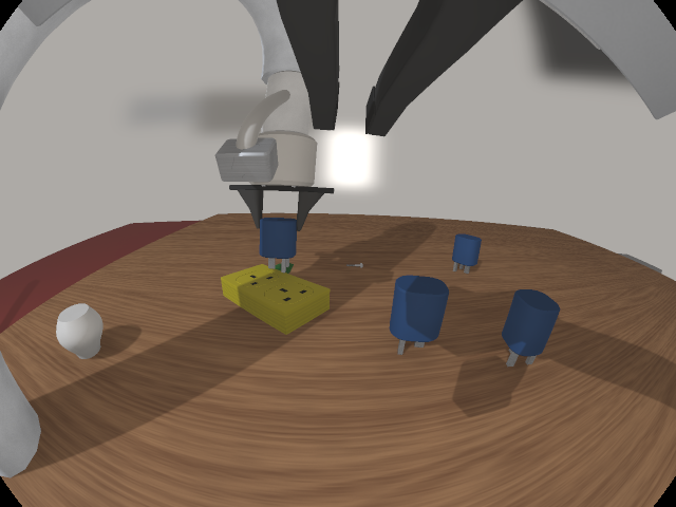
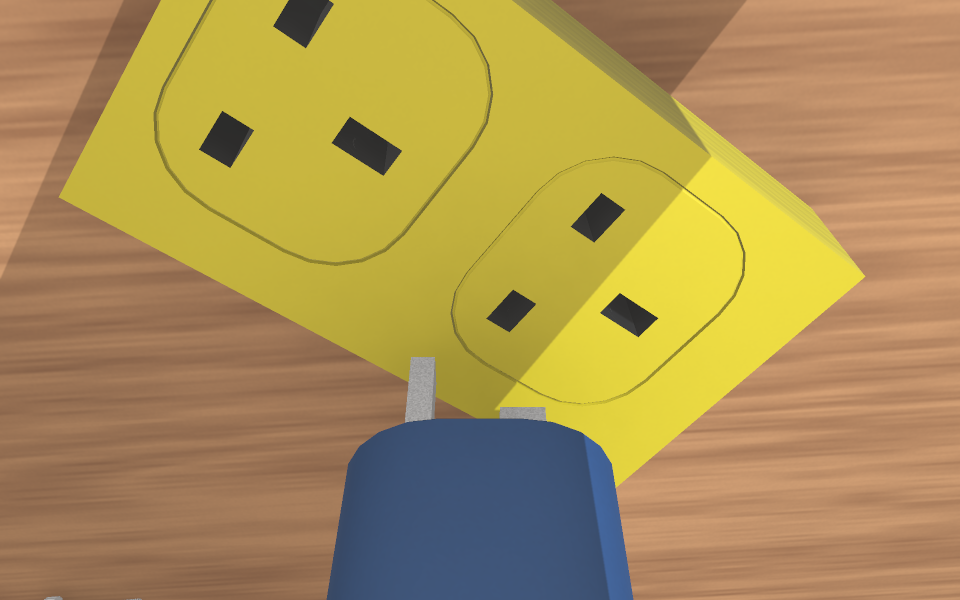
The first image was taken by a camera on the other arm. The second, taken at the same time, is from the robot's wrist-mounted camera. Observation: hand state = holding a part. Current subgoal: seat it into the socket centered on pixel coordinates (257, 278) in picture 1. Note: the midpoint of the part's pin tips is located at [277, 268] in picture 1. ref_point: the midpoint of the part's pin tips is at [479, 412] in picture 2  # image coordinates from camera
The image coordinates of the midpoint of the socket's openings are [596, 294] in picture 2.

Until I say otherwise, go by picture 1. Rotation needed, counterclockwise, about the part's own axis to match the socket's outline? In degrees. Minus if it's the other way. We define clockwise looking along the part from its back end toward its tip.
-37.1

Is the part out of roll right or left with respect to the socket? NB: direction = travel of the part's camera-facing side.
Right

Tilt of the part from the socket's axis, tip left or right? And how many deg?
Left, 3.4°

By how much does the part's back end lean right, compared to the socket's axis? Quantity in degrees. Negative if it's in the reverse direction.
3.4

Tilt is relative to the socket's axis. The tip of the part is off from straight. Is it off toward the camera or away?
toward

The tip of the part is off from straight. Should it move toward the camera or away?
away

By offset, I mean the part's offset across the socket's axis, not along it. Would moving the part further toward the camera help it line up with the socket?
Yes
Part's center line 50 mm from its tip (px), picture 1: [278, 227]
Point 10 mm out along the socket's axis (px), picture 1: [256, 270]
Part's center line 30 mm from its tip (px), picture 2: [479, 560]
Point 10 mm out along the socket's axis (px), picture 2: [606, 330]
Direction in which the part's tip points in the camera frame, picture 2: [0.00, -0.63, 0.78]
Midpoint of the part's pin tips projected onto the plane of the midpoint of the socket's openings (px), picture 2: [479, 398]
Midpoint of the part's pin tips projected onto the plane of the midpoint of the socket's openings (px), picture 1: [277, 271]
